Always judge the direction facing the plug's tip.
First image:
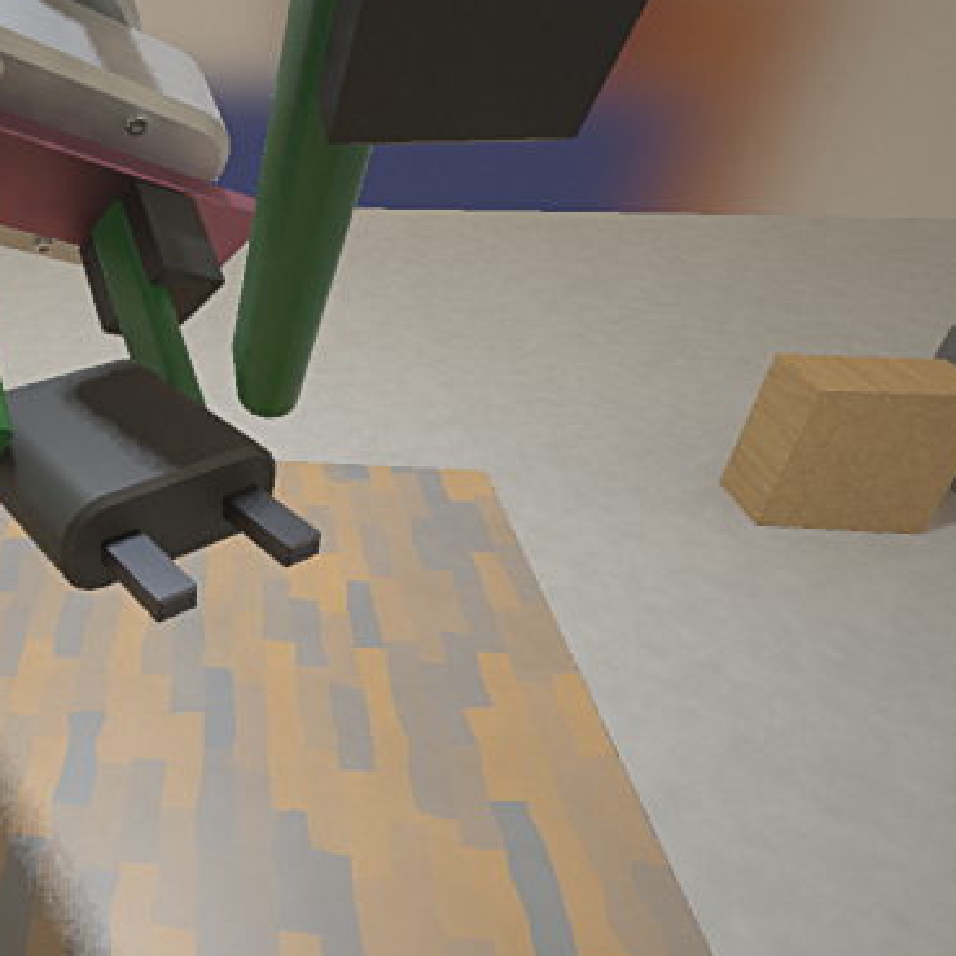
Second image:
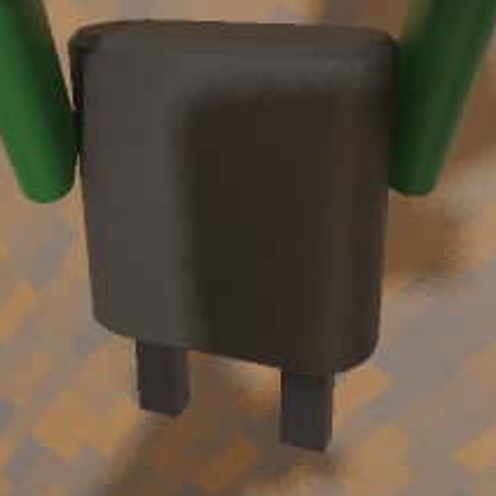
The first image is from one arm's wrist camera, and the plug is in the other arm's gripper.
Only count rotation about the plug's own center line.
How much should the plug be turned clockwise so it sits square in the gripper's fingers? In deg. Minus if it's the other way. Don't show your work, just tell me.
23
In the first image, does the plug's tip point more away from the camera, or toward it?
toward
